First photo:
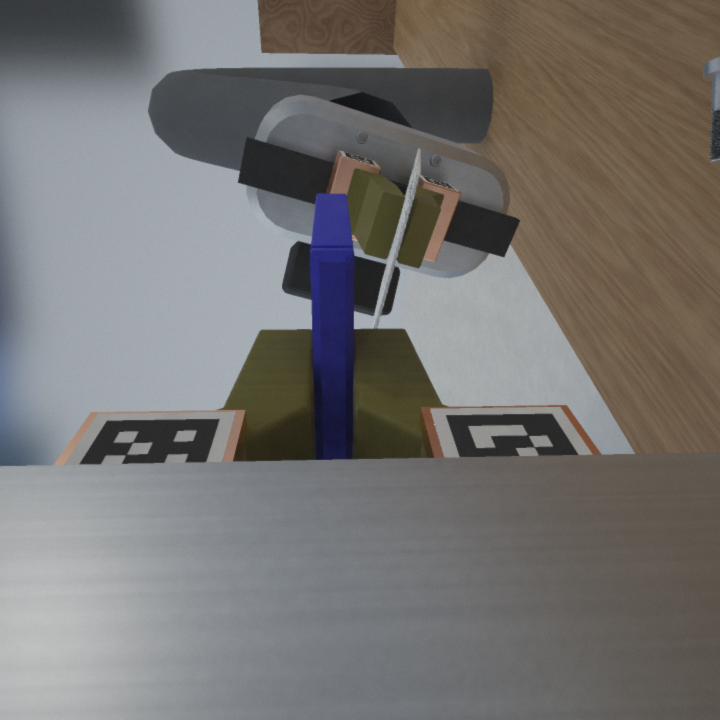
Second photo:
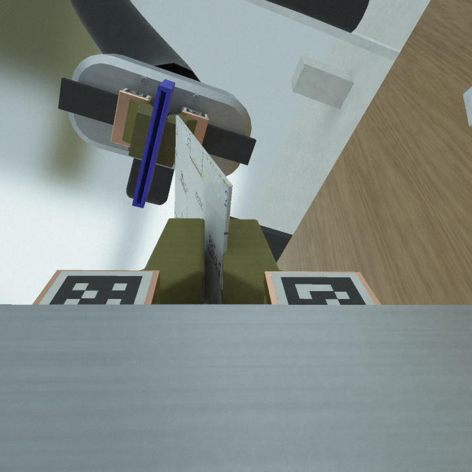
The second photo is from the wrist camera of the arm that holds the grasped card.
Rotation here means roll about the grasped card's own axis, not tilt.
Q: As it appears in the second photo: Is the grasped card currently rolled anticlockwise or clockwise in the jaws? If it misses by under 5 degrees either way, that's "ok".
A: ok
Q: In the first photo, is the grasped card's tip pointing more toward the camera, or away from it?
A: Toward
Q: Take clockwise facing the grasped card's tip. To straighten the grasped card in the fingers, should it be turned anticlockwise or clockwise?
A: Clockwise
